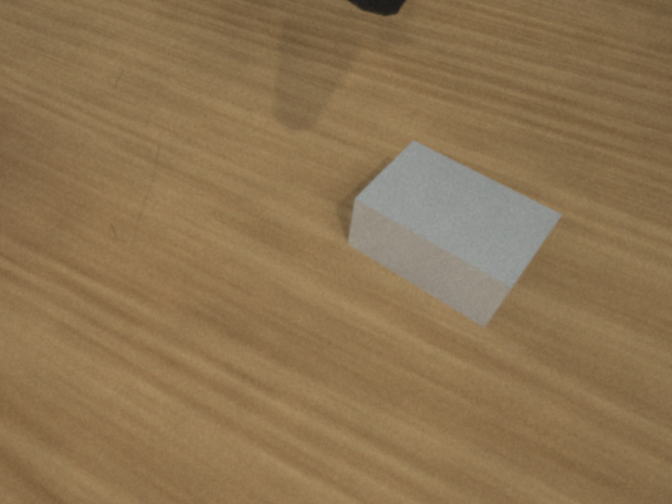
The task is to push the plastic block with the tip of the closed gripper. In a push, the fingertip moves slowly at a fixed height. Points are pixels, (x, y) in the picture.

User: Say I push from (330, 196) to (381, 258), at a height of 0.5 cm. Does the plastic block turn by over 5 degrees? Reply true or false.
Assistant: true
